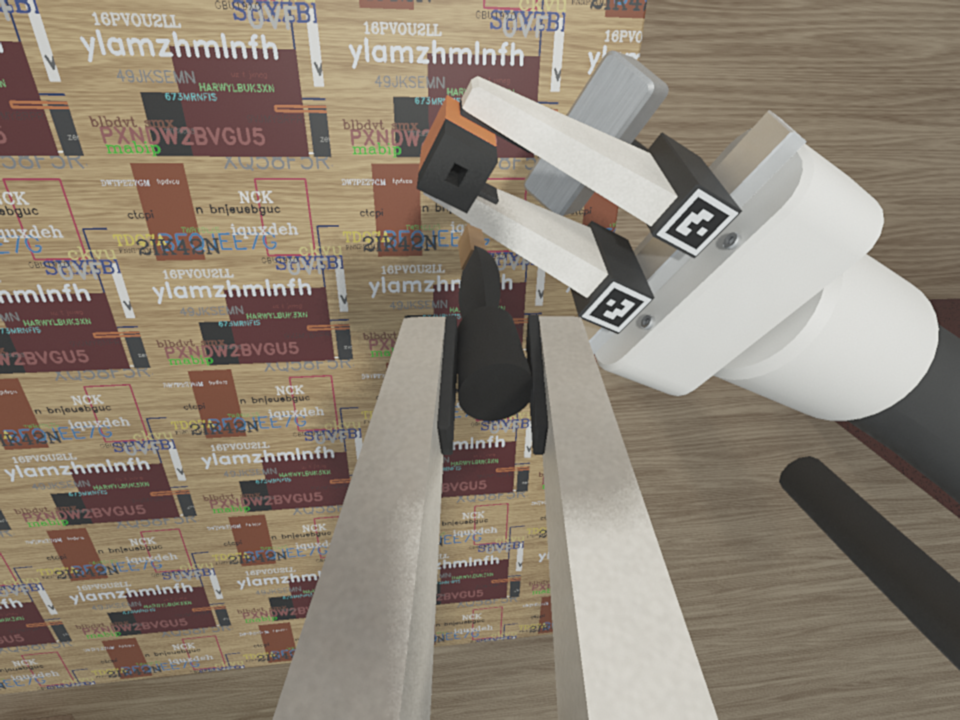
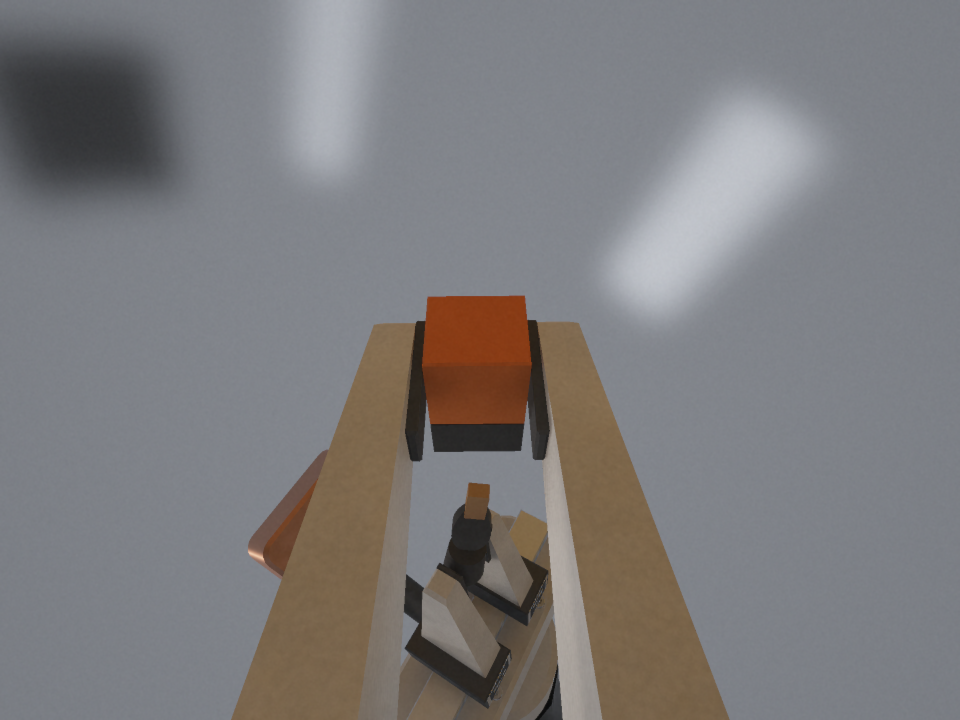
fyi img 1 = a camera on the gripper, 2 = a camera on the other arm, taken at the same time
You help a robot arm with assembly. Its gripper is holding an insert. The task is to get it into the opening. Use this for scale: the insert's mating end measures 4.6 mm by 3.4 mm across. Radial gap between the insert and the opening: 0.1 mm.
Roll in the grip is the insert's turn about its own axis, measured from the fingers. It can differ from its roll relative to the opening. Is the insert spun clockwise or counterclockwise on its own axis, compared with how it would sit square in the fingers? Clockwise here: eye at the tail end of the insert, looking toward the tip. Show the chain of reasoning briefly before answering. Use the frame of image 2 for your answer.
Across its tip, its midline runs from (468,489) to (489,491)
Square in the fingers, that would run from (469,484) to (488,495)
So it's rolled about 27° clockwise
Answer: Clockwise

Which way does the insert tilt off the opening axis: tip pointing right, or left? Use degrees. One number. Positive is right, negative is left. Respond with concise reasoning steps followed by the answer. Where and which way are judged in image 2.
Tip at (479,490)
30 mm back along its center line: (468,544)
If it were straight, that would be at (479,541)
The difference has a component of 11.2 px left
At about 3.93 px/mm, that's 11.2 / 3.93 = 2.8 mm
Its tail end leans asin(2.8 / 30) = 5° that way, so its tip points right
Answer: 5

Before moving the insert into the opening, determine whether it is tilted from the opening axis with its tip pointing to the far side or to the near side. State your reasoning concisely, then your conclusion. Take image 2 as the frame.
Tip at (479,490)
30 mm back along its center line: (468,544)
If it were straight, that would be at (479,541)
The difference has a component of 3.2 px to the near side
At about 3.92 px/mm, that's 3.2 / 3.92 = 0.8 mm
Its tail end leans asin(0.8 / 30) = 2° that way, so its tip points to the far side
Answer: Far side

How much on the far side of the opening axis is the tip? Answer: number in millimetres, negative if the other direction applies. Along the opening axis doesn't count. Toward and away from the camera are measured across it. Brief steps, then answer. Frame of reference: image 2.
Image 2: tip at (479,490), opening at (477,417)
Image 1: tip at (469,235), opening at (456,175)
Let g be the gap along the axis, d the offset away from image 2's camera, and s the offset to the right in image 2
s ≈ 0.2 mm
In image 2 it looks 15.2 mm out along the axis: 0.54 g - 0.84 d = 15.2
In image 1 it looks 2.9 mm across the axis (right is positive): -0.89 d - 0.45 s = 2.9
Solving: g = 22.9 mm, d = -3.4 mm
Answer: -3.4
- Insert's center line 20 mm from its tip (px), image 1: (478,290)
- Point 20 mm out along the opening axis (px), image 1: (455,220)
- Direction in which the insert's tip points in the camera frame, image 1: [-0.10, -0.66, 0.75]
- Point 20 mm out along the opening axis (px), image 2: (477,469)
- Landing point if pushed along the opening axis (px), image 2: (478,433)
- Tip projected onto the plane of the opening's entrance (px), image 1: (468,183)

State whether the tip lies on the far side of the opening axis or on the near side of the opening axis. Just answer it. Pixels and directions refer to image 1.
Far side

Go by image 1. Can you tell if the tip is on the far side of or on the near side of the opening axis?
Far side
